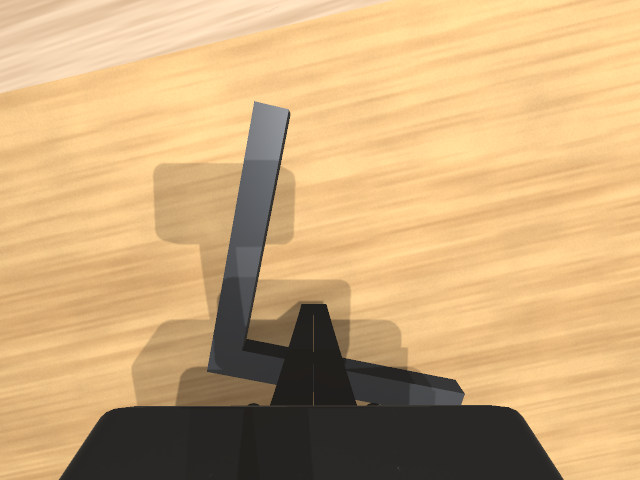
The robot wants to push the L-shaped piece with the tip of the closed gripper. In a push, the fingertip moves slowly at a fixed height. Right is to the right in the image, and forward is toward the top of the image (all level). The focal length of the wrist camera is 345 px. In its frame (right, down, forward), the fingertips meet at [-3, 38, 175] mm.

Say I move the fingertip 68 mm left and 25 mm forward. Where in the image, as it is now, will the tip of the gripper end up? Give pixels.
[174, 267]

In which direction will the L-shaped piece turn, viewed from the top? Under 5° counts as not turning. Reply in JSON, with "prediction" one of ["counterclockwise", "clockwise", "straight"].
{"prediction": "straight"}
